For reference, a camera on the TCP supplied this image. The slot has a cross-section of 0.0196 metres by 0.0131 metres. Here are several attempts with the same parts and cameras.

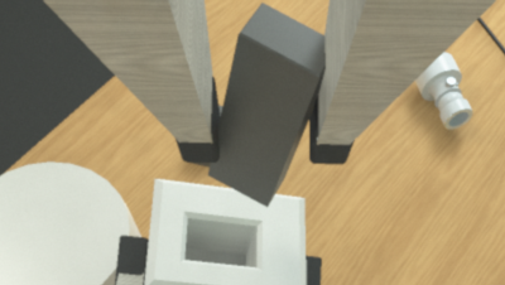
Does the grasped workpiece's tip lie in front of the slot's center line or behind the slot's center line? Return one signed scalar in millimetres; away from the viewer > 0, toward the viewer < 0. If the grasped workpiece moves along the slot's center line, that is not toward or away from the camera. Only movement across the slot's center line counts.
5.8
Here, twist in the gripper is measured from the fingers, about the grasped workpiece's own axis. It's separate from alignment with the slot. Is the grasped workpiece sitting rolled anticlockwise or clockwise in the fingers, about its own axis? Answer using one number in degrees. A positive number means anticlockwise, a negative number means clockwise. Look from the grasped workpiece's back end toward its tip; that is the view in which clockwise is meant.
-25.1
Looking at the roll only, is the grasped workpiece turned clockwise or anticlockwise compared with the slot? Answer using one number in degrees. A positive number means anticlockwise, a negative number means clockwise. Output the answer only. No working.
-25.2
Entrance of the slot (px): (222, 240)

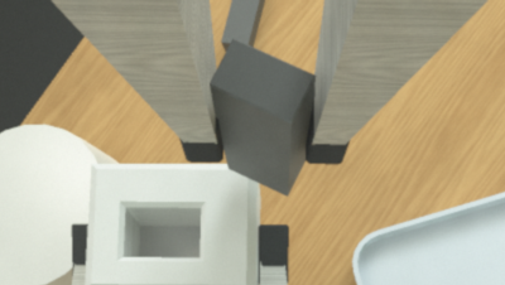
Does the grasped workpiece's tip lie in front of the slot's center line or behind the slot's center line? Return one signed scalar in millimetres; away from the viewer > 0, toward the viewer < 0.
5.7
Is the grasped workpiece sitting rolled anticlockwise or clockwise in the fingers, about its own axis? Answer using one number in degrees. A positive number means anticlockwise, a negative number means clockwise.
-25.4
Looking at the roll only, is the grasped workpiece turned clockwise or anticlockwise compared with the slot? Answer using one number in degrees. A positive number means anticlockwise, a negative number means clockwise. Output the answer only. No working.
-25.7
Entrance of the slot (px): (161, 231)

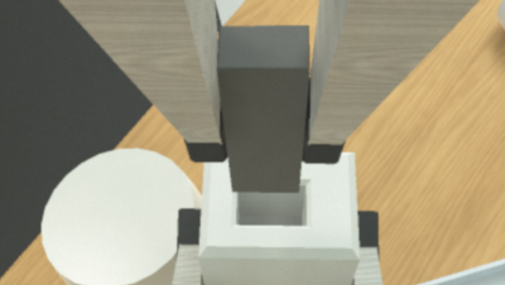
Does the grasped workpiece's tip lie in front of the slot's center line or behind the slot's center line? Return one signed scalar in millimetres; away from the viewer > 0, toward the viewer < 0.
-4.3
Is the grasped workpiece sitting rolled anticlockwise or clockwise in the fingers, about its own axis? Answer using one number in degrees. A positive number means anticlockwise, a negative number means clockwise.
0.0
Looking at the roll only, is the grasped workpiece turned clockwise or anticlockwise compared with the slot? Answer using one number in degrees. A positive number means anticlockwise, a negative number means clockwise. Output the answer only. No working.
0.0
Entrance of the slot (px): (271, 202)
